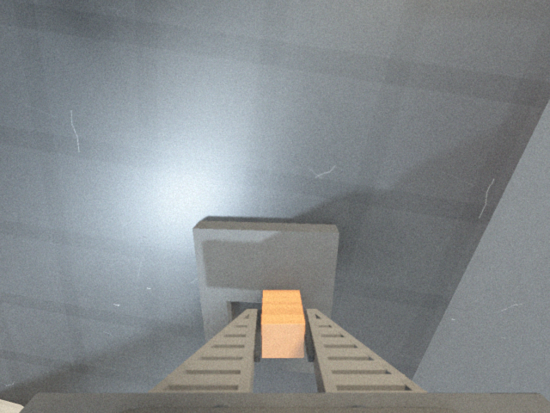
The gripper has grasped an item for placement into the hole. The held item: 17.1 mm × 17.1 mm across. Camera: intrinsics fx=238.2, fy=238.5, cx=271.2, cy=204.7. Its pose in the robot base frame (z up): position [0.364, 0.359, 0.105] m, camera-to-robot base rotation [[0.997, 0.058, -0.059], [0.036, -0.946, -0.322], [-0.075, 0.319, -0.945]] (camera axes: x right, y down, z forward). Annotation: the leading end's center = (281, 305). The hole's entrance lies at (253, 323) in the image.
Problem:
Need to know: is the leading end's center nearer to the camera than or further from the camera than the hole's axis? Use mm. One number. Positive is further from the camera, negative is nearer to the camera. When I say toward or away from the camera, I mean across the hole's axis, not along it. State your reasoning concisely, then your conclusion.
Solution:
Leading end at (281, 305), hole at (253, 323)
Gap along the axis ≈ 1.9 mm
Pushed straight in, it lands at (281, 302)
Its miss has a component of 24.4 px nearer to the camera
Scale that way ≈ 1.59 px/mm
Offset = 24.4 / 1.59 = 15.3 mm
Final answer: -15.3

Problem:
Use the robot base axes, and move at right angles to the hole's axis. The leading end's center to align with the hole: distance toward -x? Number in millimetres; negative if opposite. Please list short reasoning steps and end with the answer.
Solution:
Move to the right ≈ -12.6 mm, along [1.00, -0.07, 0.00]
Move further from the camera ≈ 15.3 mm, along [-0.07, -1.00, 0.00]
x: -12.6 × 1.0 + 15.3 × -0.07 = -13.7 mm
Final answer: 13.7

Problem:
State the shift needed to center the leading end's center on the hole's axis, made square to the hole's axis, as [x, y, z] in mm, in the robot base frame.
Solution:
[-13.7, -14.4, 0.0]

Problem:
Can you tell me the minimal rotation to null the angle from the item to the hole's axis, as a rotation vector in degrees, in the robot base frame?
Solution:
[2, -4, 0]

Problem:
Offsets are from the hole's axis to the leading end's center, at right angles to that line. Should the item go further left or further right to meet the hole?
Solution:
left

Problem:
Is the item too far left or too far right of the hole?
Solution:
right

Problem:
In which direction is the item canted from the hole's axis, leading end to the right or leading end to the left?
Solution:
Left

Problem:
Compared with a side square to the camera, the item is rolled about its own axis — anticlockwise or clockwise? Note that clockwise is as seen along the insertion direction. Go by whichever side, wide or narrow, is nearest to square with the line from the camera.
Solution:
Clockwise

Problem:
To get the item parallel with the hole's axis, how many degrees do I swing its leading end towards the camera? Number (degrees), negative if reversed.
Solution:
2

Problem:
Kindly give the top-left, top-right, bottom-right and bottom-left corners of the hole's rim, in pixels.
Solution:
(229, 303), (275, 306), (275, 341), (232, 338)

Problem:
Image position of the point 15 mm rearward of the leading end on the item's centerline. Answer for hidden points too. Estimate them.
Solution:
(282, 329)

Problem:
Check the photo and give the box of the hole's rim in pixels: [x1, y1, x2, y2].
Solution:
[229, 303, 275, 341]

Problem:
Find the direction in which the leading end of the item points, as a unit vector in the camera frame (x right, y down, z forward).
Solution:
[0.00, -0.29, 0.96]

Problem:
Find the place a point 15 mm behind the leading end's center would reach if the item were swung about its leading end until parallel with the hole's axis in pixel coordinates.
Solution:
(279, 330)

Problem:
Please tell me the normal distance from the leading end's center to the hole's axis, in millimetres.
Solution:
19.9
